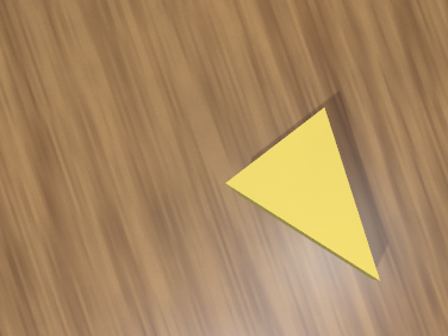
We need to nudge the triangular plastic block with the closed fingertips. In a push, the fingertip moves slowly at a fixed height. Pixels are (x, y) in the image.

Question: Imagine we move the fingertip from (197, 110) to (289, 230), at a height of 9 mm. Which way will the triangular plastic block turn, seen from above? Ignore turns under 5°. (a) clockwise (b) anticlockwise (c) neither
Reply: b
